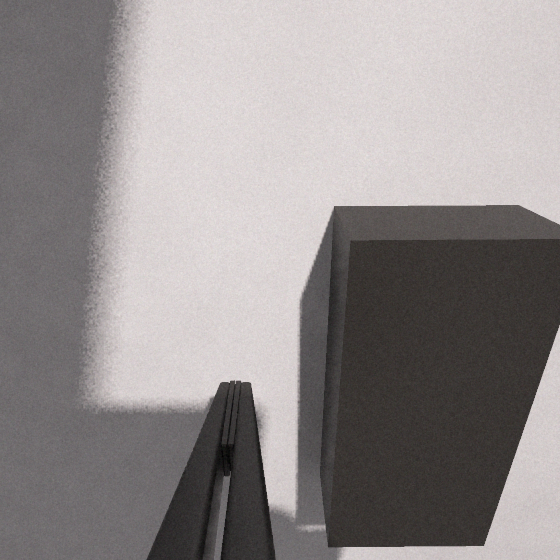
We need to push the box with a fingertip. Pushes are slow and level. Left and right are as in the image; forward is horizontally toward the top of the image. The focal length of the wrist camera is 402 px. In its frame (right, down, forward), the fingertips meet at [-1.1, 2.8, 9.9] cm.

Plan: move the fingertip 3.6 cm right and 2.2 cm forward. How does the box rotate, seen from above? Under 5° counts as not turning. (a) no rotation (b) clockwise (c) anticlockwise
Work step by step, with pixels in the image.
The push goes from [236, 395] to [391, 318].
In the image, it goes mostly right.
The center of mass is at [415, 390]. Projected to the push's height, it's at [425, 411].
The push's line passes above the center of mass.
Pushing right, above the center of mass, turns it clockwise.
Answer: b

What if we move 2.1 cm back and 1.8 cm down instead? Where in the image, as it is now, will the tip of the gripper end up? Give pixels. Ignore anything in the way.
[245, 407]

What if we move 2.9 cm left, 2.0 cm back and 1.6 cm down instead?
[149, 409]

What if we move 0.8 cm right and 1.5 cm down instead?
[270, 358]

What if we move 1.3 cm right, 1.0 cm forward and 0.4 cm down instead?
[289, 352]
